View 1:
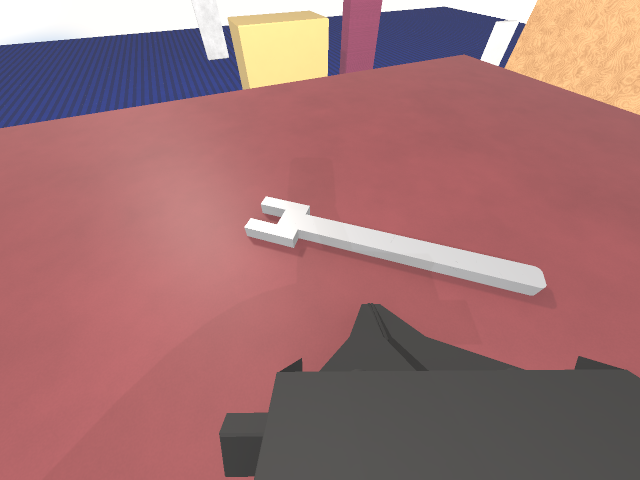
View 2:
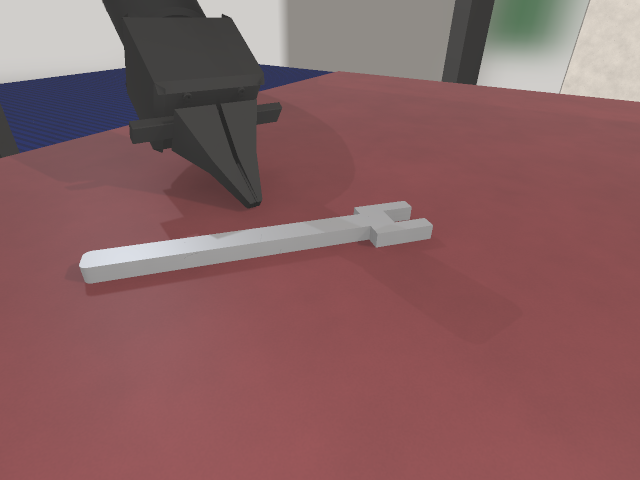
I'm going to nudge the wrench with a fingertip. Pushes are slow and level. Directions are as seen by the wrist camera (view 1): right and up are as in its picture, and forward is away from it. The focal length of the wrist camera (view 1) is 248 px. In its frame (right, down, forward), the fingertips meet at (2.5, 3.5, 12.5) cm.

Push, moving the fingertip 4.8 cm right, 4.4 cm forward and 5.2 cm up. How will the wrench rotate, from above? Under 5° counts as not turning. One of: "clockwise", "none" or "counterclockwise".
counterclockwise

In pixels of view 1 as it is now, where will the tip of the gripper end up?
(427, 213)

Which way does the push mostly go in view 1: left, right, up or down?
up
